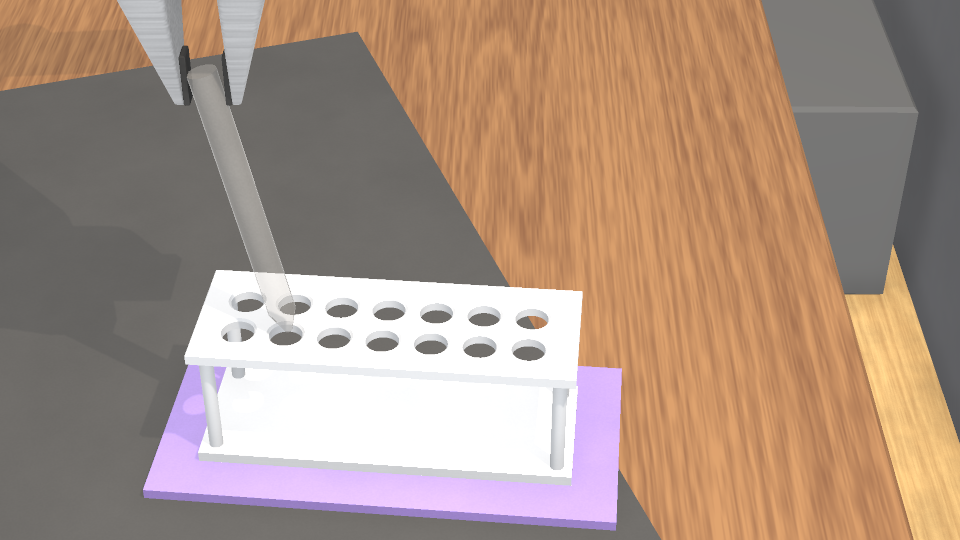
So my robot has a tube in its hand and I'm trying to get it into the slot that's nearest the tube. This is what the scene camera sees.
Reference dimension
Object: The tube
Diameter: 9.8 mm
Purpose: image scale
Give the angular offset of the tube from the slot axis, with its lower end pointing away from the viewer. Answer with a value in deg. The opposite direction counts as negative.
-6
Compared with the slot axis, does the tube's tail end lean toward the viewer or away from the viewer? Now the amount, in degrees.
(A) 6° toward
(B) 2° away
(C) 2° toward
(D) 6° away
D
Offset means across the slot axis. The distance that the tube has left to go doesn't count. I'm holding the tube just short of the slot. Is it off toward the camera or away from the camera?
It's off away from the camera.
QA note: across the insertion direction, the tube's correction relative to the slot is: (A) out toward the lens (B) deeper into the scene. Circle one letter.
A
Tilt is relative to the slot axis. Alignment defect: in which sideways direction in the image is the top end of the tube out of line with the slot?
Left
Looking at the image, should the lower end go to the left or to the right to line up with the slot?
Left
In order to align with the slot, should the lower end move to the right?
No
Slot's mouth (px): [285, 333]
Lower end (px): [288, 330]
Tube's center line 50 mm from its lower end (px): [247, 208]
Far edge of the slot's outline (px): [284, 322]
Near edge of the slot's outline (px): [286, 343]
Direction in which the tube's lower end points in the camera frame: [0.21, 0.82, 0.53]
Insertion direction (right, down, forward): [0.00, 0.79, 0.61]
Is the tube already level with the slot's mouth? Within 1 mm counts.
Yes
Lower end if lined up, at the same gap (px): [285, 332]
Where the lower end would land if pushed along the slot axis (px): [288, 331]
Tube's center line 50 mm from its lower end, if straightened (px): [278, 212]
